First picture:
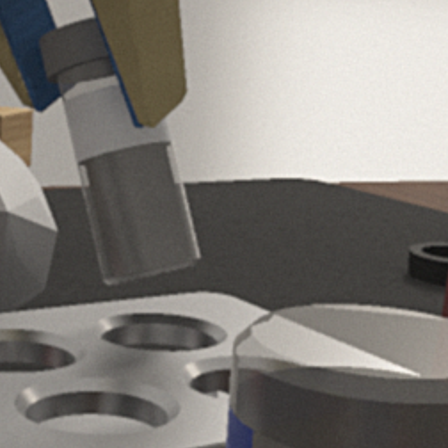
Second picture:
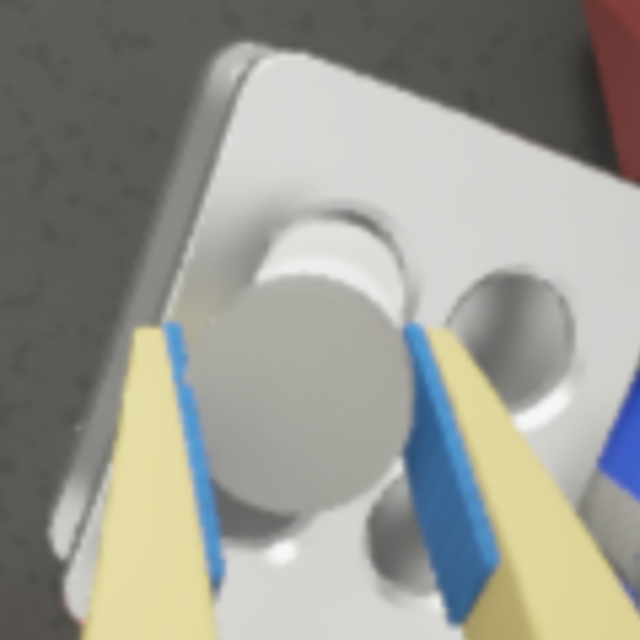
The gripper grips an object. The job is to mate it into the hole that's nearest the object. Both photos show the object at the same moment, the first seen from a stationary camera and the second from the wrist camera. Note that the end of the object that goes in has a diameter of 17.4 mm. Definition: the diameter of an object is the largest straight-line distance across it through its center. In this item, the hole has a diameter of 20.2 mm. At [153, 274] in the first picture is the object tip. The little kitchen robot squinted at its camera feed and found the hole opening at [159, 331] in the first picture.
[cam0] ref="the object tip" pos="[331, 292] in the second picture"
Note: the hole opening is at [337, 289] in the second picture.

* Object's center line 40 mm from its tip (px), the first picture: [102, 54]
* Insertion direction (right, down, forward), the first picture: [-0.06, 0.99, 0.13]
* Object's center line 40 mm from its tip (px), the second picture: [300, 389]
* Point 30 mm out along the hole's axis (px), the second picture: [421, 355]
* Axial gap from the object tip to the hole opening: 8.9 mm
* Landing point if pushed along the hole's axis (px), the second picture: [310, 275]
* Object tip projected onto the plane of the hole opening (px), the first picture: [150, 324]

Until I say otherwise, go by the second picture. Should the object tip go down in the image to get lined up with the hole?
Yes

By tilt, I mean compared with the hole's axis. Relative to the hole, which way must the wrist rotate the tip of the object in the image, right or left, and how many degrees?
Left, 21 degrees

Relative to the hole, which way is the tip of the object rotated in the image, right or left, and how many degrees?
Right, 21 degrees

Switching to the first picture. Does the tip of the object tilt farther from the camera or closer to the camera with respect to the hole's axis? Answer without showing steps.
Closer
